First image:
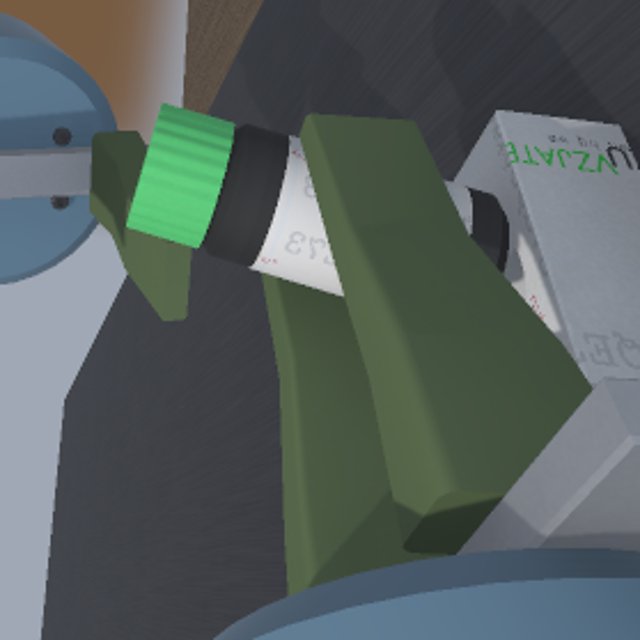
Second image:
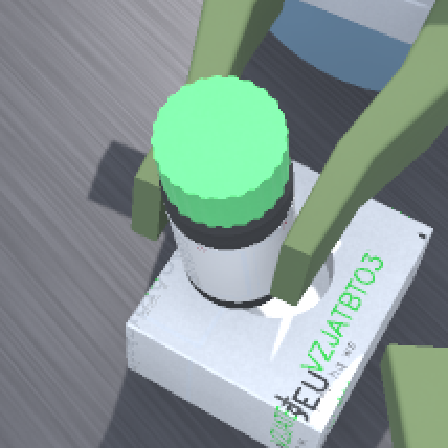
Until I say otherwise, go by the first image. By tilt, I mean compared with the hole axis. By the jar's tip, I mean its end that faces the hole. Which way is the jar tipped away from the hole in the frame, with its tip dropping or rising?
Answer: dropping
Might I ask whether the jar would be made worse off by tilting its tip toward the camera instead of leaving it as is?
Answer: Yes
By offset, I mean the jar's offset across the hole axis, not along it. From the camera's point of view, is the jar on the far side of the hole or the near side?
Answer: The near side
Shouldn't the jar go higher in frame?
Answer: No
